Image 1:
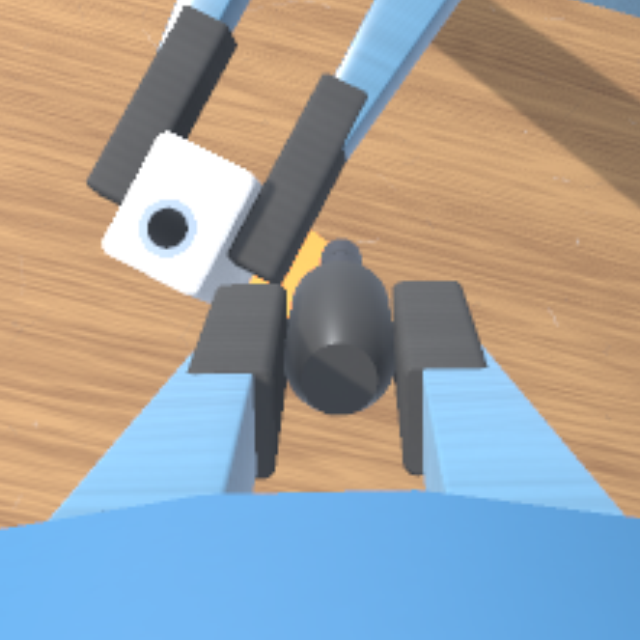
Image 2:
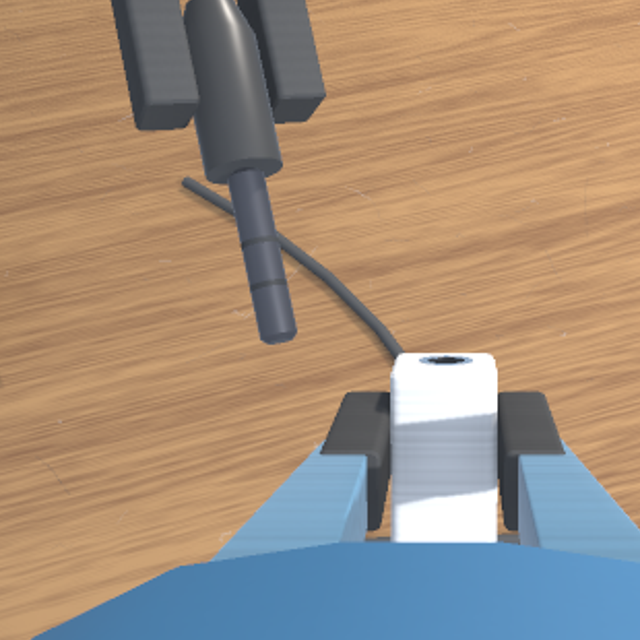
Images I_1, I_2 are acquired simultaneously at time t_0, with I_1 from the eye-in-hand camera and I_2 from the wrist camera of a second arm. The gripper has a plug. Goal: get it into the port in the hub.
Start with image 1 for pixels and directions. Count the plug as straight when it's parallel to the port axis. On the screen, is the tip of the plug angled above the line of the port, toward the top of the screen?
Yes

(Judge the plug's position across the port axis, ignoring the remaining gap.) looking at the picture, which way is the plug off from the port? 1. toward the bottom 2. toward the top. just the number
1

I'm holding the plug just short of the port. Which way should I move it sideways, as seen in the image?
Left.

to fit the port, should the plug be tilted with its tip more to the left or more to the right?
right
